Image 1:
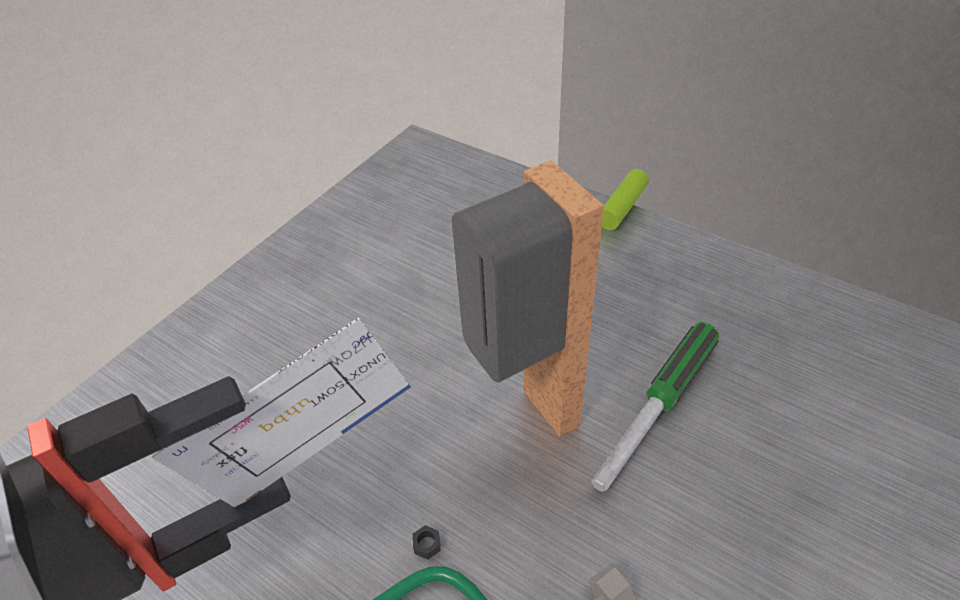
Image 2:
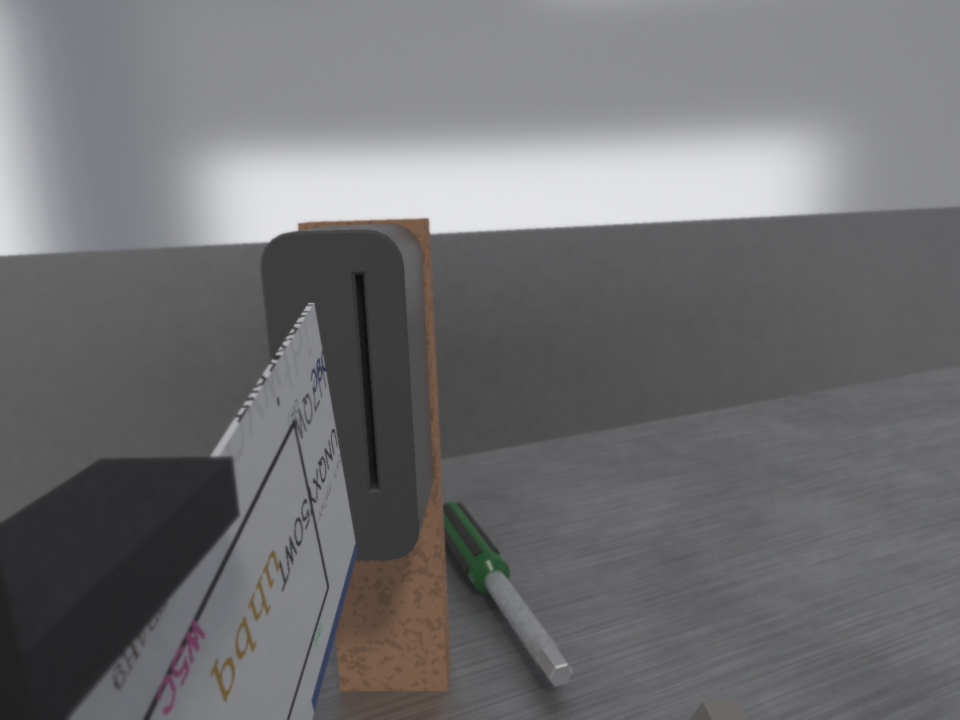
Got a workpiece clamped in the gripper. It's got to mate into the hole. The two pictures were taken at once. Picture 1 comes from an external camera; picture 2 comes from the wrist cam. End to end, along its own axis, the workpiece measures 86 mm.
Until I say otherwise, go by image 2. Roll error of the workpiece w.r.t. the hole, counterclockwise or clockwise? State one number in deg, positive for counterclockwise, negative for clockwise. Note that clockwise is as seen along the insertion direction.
0.0
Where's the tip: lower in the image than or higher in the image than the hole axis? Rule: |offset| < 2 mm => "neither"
Higher
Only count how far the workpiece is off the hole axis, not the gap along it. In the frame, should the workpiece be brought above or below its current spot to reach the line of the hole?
Below
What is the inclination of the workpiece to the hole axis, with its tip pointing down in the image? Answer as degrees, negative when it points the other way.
-15.2
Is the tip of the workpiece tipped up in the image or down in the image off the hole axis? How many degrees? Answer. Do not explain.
Up, 15.2°
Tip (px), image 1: (386, 354)
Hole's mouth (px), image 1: (483, 305)
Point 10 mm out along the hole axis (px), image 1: (462, 315)
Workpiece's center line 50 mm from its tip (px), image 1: (278, 429)
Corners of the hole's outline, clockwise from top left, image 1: (479, 256), (482, 259), (487, 348), (484, 345)
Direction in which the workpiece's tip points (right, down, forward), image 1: [0.82, -0.56, 0.12]
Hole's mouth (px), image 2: (366, 386)
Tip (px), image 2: (335, 440)
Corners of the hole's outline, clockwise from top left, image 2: (354, 276), (362, 276), (377, 488), (370, 488)
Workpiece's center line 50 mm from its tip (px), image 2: (238, 692)
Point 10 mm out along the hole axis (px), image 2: (357, 397)
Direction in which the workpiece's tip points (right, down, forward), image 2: [0.03, -0.48, 0.88]
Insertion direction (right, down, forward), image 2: [0.03, -0.23, 0.97]
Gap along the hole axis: 47 mm
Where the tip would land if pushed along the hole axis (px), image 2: (382, 374)
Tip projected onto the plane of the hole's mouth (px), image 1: (488, 306)
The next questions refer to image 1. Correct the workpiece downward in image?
No
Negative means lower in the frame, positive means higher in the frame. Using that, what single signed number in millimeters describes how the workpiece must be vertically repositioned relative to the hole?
+1 mm
